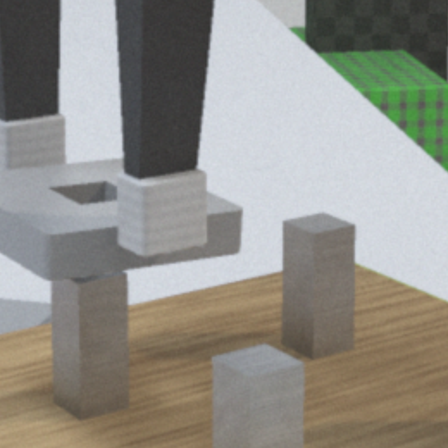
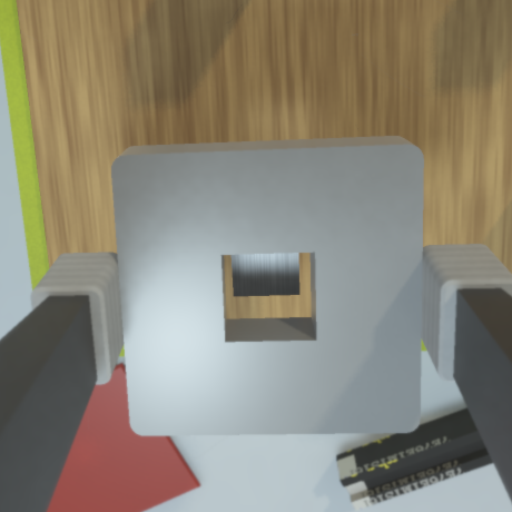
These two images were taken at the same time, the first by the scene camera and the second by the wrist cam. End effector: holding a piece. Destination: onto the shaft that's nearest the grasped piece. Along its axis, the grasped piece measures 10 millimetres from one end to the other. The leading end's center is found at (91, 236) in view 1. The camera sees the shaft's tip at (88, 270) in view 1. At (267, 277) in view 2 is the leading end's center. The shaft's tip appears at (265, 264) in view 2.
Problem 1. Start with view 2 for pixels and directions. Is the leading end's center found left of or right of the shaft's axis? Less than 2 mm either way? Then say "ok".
ok

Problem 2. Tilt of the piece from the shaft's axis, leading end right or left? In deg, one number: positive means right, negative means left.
-1

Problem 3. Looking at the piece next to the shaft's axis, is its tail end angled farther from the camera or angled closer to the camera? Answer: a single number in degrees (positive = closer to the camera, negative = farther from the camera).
+3

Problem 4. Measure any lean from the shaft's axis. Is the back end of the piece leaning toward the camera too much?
Yes

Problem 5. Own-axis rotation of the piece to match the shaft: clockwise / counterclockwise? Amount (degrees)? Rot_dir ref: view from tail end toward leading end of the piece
1° counterclockwise

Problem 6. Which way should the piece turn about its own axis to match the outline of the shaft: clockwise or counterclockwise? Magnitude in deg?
1° counterclockwise

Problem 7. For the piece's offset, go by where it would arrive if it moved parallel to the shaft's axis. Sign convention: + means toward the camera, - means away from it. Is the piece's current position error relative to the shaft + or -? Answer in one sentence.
The error is +.

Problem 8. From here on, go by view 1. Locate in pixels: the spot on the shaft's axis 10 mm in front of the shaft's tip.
(88, 226)

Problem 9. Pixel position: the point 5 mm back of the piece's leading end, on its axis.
(92, 213)

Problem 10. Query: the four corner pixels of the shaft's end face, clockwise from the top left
(50, 268), (98, 258), (127, 273), (78, 283)

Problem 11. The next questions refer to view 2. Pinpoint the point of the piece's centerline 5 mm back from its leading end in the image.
(268, 287)

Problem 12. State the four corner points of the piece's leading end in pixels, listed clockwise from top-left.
(120, 146), (409, 134), (407, 402), (139, 406)

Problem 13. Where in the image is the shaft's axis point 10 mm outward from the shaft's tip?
(265, 286)

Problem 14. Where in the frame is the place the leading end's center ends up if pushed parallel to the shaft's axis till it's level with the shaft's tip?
(267, 261)

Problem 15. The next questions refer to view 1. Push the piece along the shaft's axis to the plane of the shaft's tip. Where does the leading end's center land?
(92, 270)

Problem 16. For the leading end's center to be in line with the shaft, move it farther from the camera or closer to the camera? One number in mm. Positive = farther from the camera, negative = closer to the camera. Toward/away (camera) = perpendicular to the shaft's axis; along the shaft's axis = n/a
0
